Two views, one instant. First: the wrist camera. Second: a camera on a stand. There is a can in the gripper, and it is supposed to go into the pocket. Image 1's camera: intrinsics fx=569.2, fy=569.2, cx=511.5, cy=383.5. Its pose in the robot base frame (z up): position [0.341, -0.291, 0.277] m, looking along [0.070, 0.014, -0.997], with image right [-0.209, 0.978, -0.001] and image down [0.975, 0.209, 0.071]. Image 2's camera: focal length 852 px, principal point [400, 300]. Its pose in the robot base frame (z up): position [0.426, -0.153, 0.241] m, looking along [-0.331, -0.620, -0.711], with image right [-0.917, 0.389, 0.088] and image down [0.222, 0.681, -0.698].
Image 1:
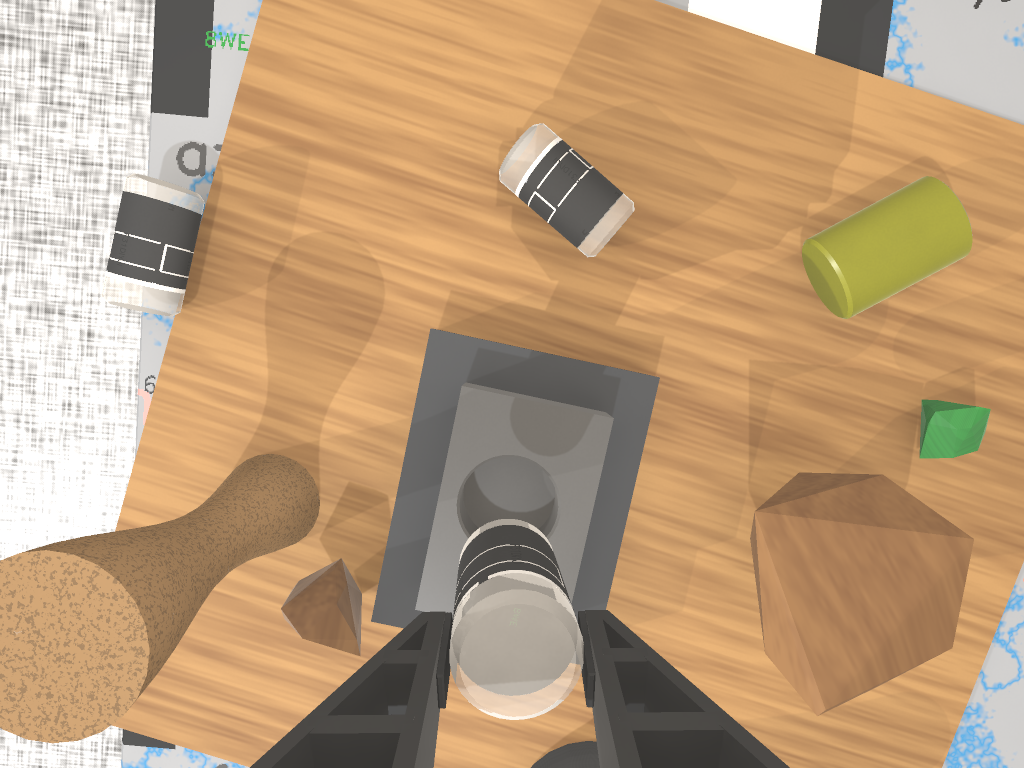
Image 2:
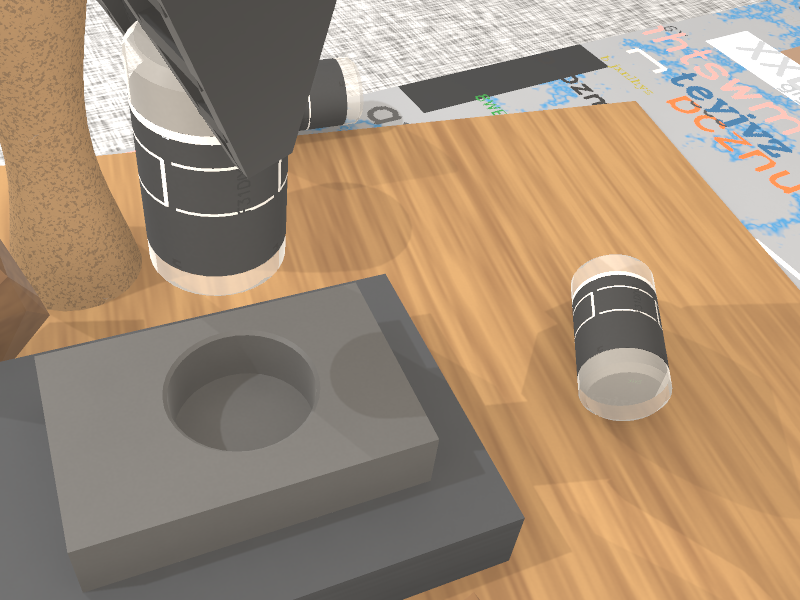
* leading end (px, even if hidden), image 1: [507, 563]
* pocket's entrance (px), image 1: [508, 506]
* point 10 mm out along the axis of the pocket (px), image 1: [508, 514]
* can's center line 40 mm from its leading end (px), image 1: [515, 636]
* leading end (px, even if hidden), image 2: [218, 253]
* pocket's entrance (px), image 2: [242, 387]
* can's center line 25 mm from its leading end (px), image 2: [213, 155]
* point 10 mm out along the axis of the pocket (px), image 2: [240, 360]
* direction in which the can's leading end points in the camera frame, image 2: [-0.12, 0.67, 0.74]
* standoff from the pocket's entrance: 45 mm
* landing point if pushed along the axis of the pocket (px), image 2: [230, 391]
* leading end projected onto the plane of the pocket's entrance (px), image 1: [508, 514]
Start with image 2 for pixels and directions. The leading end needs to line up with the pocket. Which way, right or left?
right
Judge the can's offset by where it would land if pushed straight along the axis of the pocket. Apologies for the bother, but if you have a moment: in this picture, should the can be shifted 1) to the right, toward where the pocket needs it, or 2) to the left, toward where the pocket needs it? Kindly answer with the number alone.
1
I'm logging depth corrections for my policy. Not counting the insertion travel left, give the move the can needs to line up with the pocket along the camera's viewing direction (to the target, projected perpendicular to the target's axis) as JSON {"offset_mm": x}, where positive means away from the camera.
{"offset_mm": 1}
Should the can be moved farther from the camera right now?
Yes
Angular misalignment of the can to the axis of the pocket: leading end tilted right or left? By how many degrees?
left, 1.4°
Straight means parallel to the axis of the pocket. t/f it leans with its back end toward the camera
true
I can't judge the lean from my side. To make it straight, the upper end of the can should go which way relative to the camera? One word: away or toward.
away
